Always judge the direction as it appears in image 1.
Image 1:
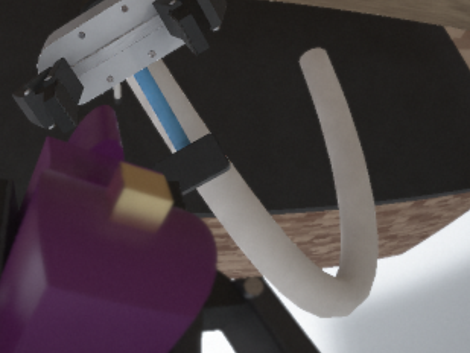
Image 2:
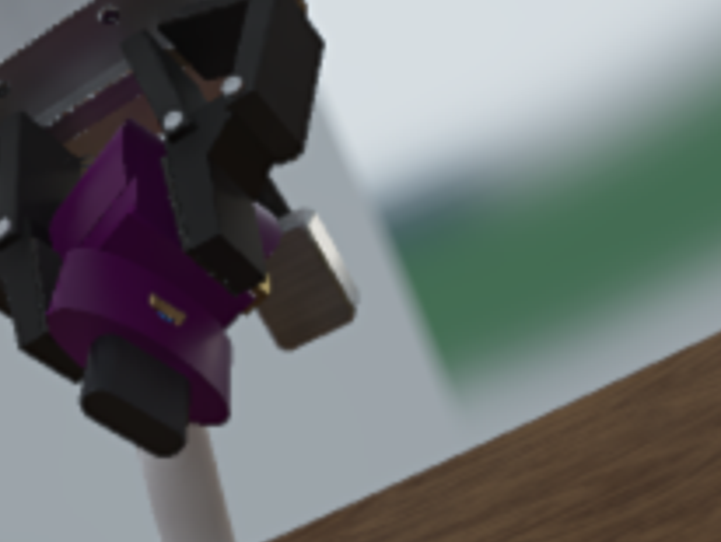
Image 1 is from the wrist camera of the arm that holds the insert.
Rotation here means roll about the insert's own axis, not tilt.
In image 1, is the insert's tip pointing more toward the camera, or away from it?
away

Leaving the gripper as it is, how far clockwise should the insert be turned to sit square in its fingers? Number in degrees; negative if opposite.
-20
